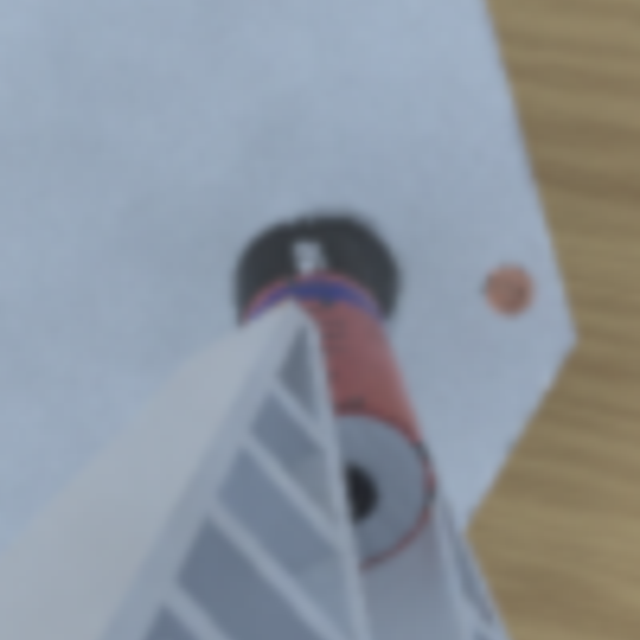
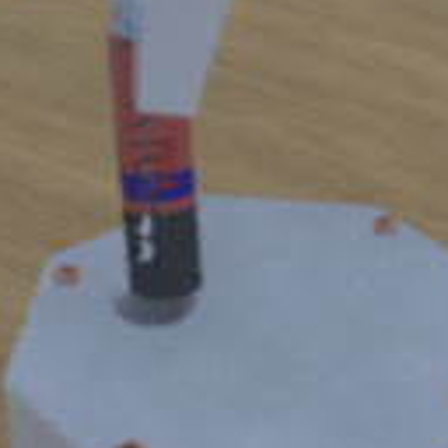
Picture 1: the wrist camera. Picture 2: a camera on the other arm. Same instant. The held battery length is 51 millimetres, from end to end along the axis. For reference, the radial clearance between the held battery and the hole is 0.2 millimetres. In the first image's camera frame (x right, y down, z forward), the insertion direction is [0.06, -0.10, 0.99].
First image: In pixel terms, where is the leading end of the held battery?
(299, 281)
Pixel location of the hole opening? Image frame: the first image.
(332, 284)
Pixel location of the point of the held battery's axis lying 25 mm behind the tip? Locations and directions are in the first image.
(319, 371)
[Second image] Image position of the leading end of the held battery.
(166, 286)
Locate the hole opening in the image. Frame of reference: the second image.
(154, 300)
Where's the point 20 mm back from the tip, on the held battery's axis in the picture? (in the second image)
(158, 188)
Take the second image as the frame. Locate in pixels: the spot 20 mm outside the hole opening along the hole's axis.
(151, 214)
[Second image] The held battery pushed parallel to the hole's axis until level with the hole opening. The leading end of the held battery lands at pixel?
(166, 307)
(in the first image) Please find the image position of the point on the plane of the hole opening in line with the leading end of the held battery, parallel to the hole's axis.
(303, 275)
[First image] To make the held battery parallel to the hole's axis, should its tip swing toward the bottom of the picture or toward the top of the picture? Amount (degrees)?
11 degrees down
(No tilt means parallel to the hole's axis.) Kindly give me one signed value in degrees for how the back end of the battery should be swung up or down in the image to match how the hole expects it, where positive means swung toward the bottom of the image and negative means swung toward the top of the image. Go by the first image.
-11°
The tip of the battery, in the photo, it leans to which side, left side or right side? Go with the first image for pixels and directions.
left
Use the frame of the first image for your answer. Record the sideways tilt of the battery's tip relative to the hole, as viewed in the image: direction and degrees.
Left, 8°
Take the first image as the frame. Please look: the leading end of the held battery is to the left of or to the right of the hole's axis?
left
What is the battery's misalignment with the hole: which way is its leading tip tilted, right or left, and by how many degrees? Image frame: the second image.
Right, 3 degrees
